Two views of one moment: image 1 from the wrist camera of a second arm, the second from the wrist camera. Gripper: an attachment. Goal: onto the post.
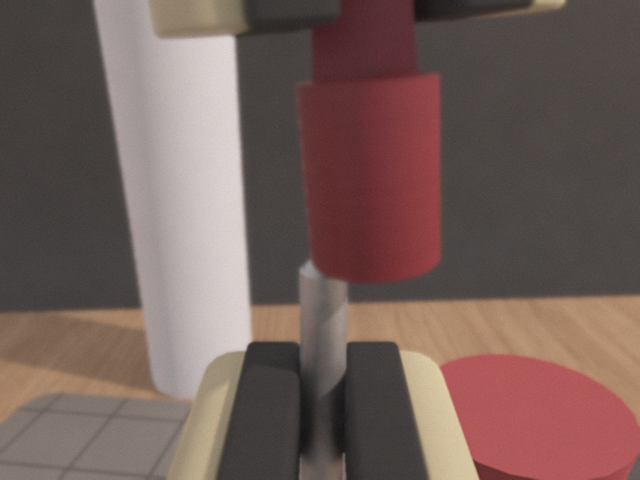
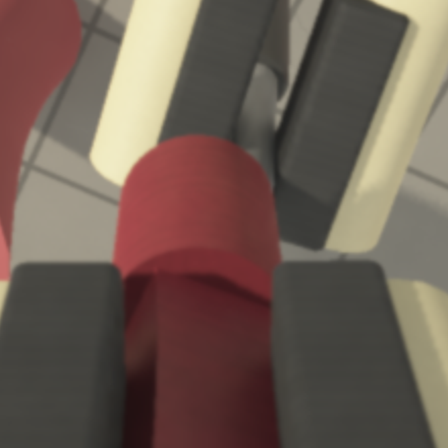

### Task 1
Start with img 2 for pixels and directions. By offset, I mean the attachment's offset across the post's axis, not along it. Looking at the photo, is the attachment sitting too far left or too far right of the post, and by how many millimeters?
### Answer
Too far left, 4.4 mm

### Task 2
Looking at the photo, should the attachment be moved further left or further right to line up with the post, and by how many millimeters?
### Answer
Further right, 4.4 mm

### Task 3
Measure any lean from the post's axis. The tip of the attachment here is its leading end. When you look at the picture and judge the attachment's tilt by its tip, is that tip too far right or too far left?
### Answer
The tip is too far left.

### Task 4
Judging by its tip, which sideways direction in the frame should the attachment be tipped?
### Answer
Right

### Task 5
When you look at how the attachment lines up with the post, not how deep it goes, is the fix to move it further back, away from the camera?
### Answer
Yes
